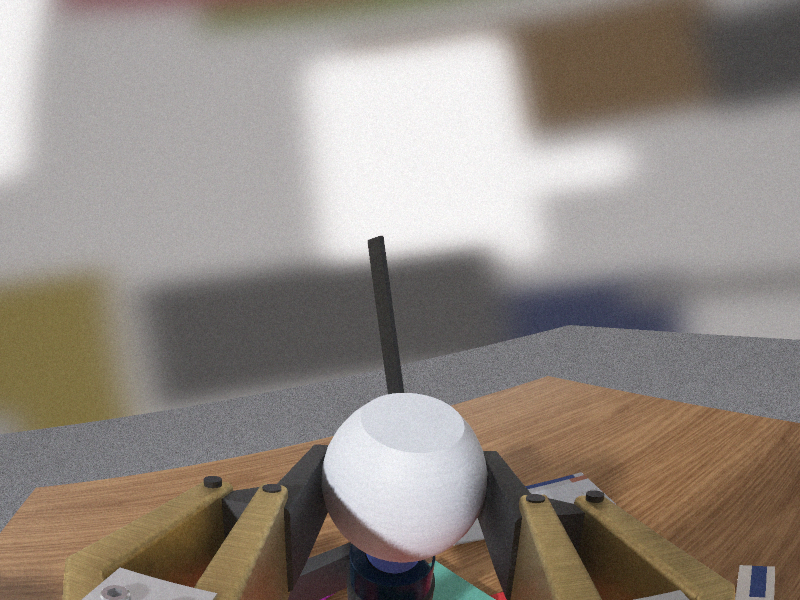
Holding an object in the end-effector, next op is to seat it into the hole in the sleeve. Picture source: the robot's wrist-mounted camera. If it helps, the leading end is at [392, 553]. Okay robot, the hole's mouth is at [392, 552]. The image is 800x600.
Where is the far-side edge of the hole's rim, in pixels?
[393, 532]

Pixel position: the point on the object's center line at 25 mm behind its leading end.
[399, 508]

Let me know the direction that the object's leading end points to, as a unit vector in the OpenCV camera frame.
[-0.10, 0.94, 0.34]

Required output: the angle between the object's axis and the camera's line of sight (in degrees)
38

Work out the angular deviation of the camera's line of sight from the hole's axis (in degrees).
39

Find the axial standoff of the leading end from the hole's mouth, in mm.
2.1

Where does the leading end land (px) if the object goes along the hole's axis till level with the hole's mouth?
[392, 556]

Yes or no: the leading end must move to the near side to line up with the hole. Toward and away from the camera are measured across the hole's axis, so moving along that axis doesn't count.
No

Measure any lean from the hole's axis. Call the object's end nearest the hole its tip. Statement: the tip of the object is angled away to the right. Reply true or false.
false

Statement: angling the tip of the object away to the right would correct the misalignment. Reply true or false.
true

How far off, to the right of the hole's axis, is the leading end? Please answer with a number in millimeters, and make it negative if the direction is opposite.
0.1

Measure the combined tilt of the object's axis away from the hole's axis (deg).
3

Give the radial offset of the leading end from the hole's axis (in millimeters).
2.1
